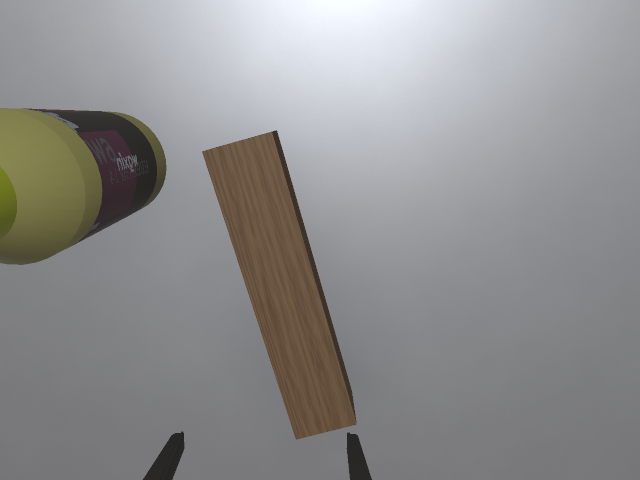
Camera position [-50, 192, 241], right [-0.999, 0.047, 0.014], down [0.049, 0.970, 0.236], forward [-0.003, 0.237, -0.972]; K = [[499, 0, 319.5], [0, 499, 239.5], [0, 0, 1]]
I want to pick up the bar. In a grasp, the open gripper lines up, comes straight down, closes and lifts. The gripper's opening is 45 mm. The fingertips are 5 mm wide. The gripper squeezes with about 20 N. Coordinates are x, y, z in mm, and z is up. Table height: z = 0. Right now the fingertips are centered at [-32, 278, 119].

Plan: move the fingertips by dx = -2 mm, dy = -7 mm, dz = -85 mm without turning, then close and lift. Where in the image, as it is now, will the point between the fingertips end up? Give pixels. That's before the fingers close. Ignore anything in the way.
[286, 305]

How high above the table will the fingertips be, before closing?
34 mm

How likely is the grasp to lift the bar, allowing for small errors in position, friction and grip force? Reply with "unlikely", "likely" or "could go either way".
unlikely

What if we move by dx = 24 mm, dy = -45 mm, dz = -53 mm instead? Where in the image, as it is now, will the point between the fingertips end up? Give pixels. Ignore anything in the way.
[204, 241]

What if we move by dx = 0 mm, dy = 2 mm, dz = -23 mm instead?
[272, 399]

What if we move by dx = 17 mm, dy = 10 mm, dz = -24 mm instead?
[223, 422]

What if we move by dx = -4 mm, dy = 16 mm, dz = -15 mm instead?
[287, 453]

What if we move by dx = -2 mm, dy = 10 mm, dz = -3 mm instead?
[276, 464]

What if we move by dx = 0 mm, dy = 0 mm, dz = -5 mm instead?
[267, 430]
